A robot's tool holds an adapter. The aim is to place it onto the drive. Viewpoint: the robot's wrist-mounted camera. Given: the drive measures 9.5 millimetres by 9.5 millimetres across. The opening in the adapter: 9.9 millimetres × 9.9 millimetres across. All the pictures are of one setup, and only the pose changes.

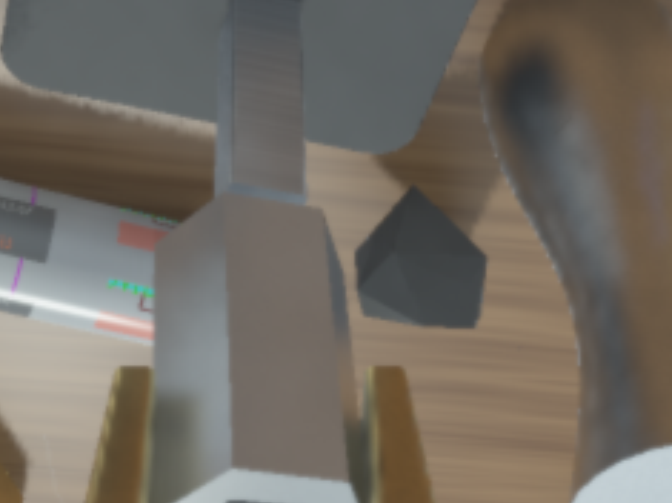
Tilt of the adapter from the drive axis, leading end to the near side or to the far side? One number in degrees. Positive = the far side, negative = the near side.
-0.5

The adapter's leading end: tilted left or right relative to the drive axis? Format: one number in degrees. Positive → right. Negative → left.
-2.3

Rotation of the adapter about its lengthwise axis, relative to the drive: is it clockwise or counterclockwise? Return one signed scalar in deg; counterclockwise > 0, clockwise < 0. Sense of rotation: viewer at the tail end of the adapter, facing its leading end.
-0.5
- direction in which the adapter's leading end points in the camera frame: [-0.04, -0.75, 0.66]

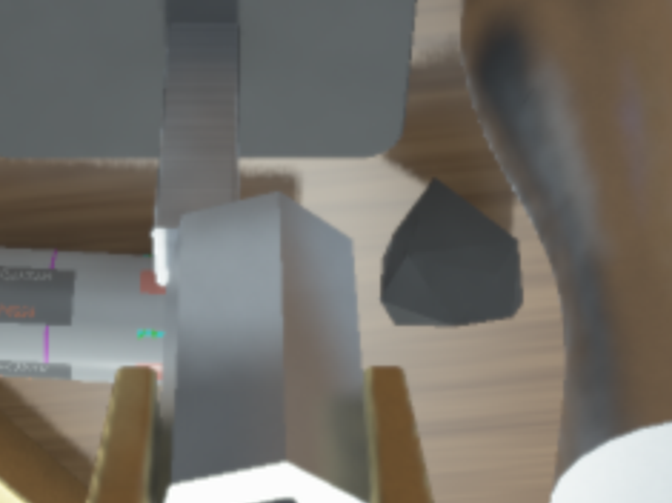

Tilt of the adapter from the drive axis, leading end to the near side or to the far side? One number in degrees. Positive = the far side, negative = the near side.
0.3

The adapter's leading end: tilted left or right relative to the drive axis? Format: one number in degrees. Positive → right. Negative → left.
-0.5

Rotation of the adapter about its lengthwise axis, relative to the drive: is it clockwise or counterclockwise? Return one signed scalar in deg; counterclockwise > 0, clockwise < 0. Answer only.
18.2
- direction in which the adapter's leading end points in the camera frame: [-0.01, -0.74, 0.68]

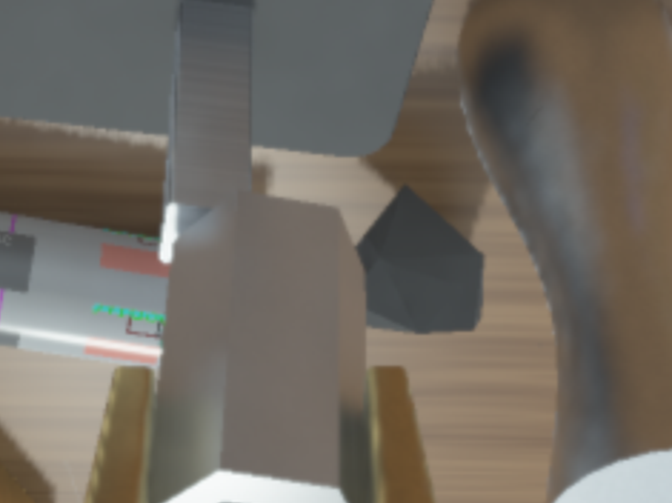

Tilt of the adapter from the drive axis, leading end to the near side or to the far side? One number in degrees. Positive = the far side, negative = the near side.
-1.6

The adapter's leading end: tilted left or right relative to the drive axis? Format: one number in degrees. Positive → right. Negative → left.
2.0

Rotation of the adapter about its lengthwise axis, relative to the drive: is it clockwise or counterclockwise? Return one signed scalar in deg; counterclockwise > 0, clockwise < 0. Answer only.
-2.9
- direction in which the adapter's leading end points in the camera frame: [0.04, -0.76, 0.65]

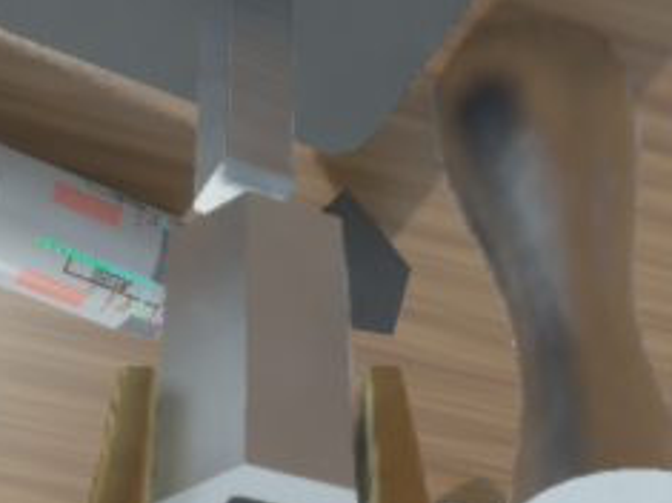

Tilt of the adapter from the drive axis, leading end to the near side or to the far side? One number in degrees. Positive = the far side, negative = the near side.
0.0

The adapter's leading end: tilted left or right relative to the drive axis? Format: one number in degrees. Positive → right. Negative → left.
0.0

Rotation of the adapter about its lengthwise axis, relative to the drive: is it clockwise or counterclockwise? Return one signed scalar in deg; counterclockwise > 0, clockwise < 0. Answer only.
3.8
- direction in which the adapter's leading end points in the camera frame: [0.00, -0.74, 0.67]
